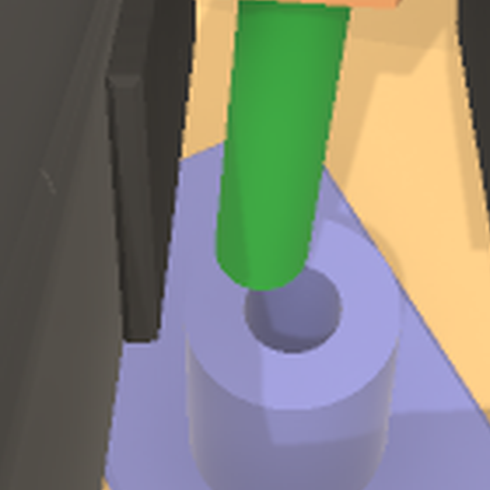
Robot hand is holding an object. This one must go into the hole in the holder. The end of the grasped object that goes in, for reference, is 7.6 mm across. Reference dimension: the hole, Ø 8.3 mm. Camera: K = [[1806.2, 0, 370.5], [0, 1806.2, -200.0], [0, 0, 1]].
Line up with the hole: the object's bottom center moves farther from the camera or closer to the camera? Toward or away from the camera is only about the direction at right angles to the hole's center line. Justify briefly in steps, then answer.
Bottom at [261, 247], hole at [293, 308]
Gap along the axis ≈ 8.1 mm
Pushed straight in, it lands at [260, 299]
Its miss has a component of 7.7 px farther from the camera
Scale that way ≈ 10.73 px/mm
Offset = 7.7 / 10.73 = 0.7 mm
So: closer
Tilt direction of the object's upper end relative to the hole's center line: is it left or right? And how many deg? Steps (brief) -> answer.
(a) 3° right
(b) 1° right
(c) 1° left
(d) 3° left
Bottom at [261, 247]
30 mm back along its center line: [291, 29]
If it were straight, that would be at [265, 11]
The difference has a component of 26.2 px right
At about 14.53 px/mm, that's 26.2 / 14.53 = 1.8 mm
Its upper end leans asin(1.8 / 30) = 3° that way, so its bottom points left
So: a
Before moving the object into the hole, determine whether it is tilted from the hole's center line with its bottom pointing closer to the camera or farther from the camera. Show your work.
If it were straight, the object would be seen about 32° from end-on
It's seen about 29° from end-on
Its upper end leans 32 - 29 = 3° closer to the camera, so its bottom points farther from the camera
So: farther
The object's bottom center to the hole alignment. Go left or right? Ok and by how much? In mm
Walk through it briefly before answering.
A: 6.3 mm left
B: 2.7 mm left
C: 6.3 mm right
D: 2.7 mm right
Bottom at [261, 247], hole at [293, 308]
Gap along the axis ≈ 8.1 mm
Pushed straight in, it lands at [260, 299]
Its miss has a component of 32.4 px left
Scale that way ≈ 11.95 px/mm
Offset = 32.4 / 11.95 = 2.7 mm
So: D
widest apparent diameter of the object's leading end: 94 px
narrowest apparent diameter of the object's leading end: 84 px
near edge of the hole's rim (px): [292, 353]
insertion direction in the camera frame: [-0.05, 0.71, 0.70]
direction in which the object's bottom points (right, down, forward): [-0.11, 0.68, 0.73]
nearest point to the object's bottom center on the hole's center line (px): [295, 255]
